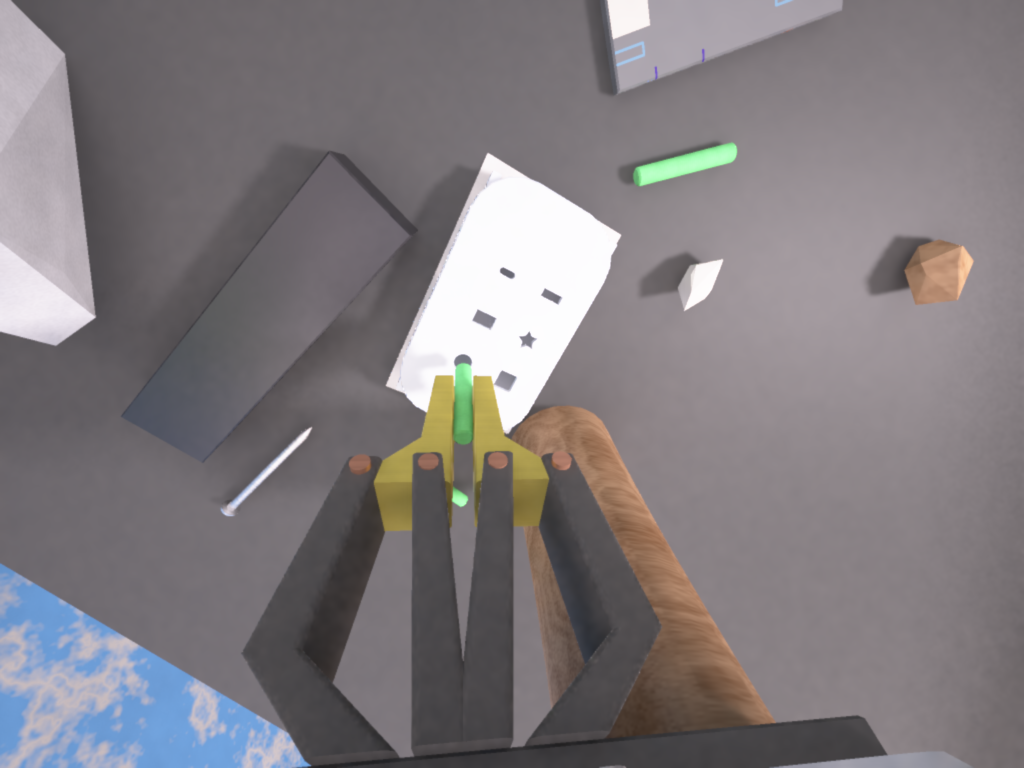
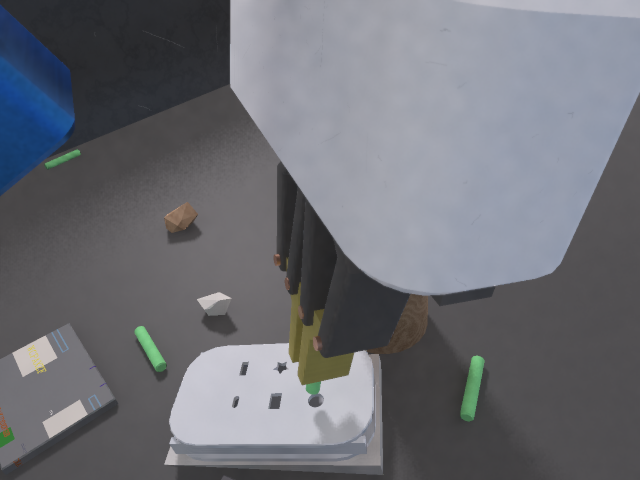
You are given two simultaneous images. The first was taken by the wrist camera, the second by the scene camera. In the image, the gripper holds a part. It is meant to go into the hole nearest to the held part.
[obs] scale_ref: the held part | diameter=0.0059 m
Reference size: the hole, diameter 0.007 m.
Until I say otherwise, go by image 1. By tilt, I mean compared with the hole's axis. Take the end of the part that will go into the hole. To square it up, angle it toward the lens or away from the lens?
Away from the lens

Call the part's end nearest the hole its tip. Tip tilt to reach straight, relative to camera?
15° away from the camera.

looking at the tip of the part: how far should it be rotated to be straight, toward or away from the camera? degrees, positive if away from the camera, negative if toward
+15°

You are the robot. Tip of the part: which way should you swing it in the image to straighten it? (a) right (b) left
b

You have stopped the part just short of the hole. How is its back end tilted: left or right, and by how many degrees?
Left, 3°
